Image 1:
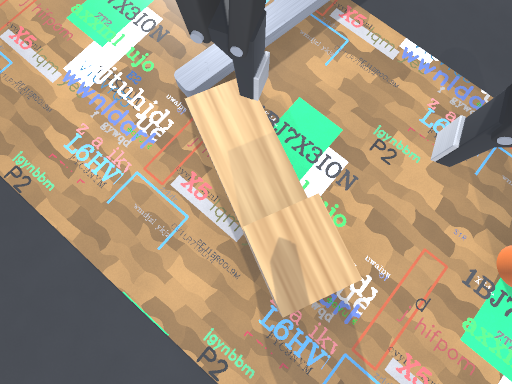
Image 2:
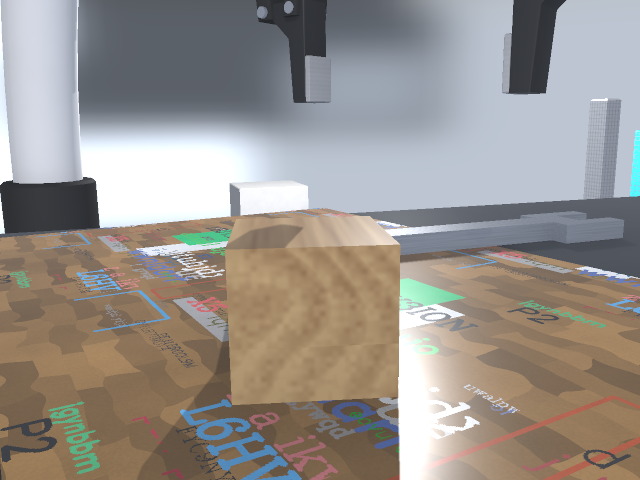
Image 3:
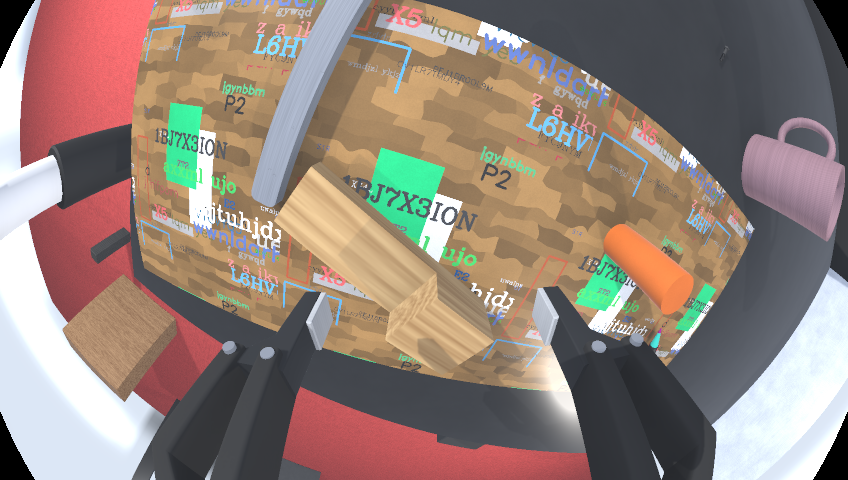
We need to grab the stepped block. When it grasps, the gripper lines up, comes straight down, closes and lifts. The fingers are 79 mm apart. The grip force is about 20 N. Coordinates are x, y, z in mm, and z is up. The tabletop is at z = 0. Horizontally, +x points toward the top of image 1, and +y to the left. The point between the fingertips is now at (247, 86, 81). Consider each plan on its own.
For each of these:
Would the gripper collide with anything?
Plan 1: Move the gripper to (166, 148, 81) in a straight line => No.
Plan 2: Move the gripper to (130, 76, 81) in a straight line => No.
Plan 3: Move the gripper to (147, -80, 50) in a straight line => Yes.
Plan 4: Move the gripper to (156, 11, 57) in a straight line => No.
